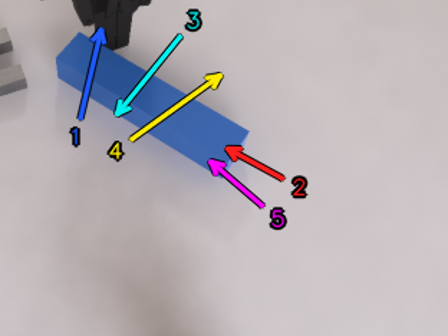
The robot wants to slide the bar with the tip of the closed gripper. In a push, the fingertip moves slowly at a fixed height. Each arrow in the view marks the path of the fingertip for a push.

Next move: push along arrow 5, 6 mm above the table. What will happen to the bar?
It slides along with almost no turn.
